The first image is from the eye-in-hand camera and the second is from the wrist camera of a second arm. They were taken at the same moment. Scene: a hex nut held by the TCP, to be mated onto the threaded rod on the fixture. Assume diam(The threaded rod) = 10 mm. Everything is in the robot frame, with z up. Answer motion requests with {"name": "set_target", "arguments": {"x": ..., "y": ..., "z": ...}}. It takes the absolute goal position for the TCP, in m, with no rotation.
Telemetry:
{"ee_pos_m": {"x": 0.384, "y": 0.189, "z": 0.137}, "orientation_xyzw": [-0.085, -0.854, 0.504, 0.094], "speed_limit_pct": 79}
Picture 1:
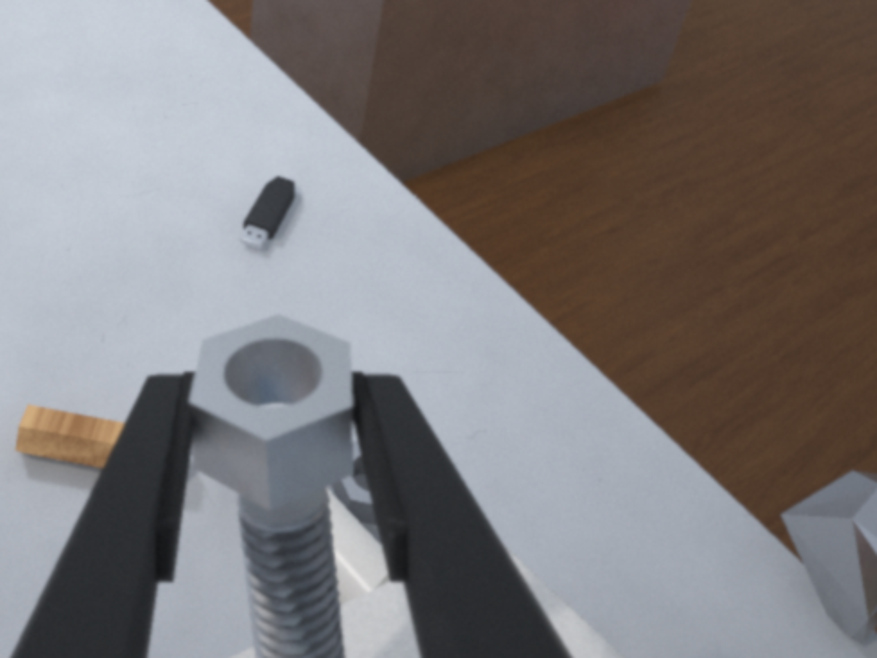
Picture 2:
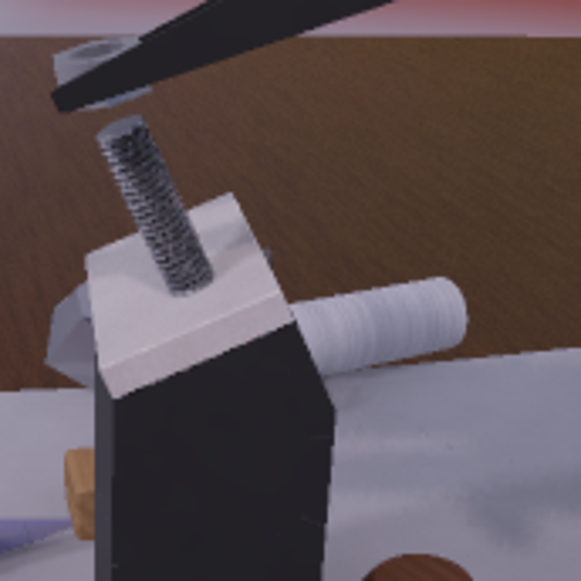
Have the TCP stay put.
{"name": "set_target", "arguments": {"x": 0.384, "y": 0.189, "z": 0.137}}
